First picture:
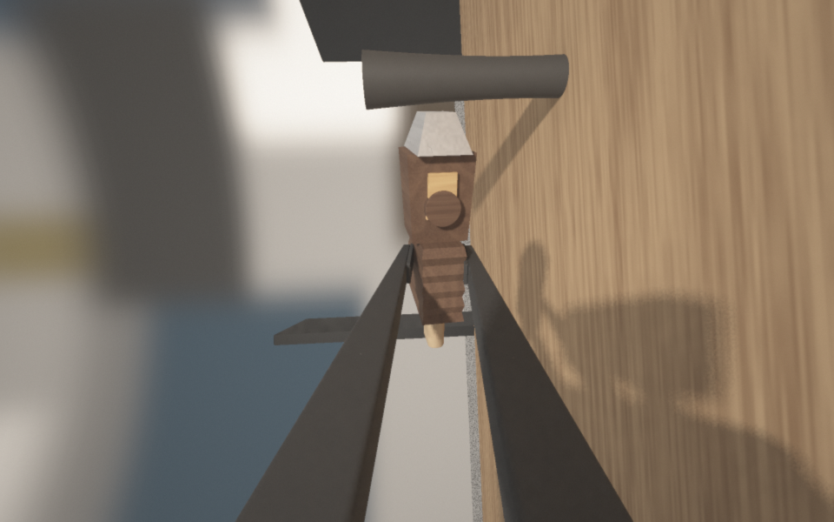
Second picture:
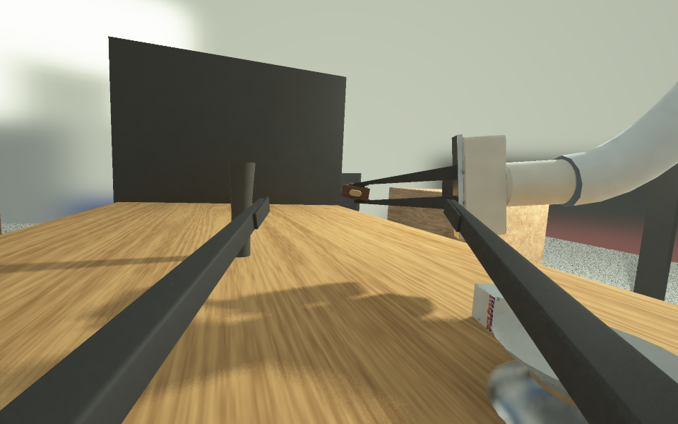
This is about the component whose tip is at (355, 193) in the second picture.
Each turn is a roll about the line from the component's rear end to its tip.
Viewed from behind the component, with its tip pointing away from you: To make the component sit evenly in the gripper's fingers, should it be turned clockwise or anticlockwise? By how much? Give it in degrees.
12 deg clockwise

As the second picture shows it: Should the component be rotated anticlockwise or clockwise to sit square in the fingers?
anticlockwise
